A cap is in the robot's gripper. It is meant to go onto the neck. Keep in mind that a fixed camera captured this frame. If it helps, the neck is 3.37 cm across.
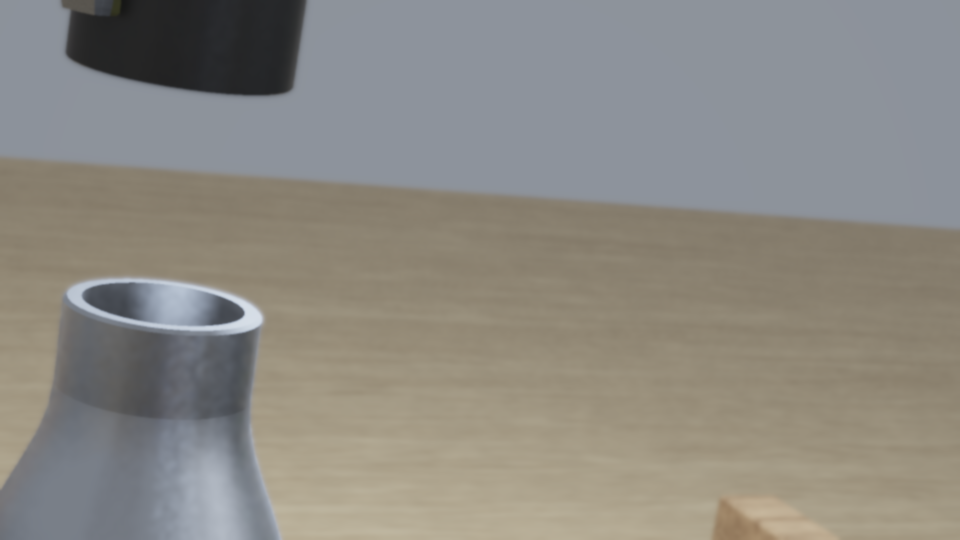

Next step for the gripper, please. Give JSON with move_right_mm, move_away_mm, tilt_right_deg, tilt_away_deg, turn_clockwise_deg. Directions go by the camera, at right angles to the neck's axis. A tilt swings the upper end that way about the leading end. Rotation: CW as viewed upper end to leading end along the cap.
{"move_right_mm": 2.0, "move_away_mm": -2.2, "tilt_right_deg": -1, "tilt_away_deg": 2, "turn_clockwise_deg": 0}

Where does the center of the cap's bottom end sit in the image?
(180, 70)

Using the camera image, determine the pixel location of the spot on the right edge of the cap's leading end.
(293, 88)

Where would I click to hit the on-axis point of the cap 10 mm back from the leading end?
(188, 11)

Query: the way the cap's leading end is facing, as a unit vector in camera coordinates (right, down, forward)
[-0.17, 0.96, 0.23]

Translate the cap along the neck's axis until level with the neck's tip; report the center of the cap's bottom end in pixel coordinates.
(152, 299)

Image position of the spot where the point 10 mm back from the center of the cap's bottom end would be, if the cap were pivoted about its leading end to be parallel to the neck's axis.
(187, 11)
